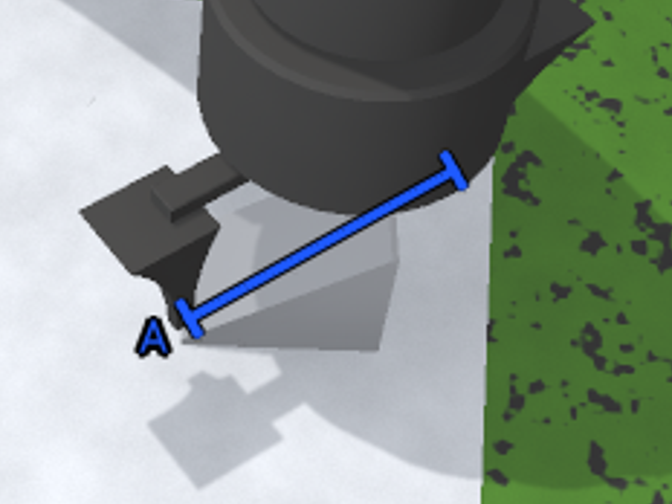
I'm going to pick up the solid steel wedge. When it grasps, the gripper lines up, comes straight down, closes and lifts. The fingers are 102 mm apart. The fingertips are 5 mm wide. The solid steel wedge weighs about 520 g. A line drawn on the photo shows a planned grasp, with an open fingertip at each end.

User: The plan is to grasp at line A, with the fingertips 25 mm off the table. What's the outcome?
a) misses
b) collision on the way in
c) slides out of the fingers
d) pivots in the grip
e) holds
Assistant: c
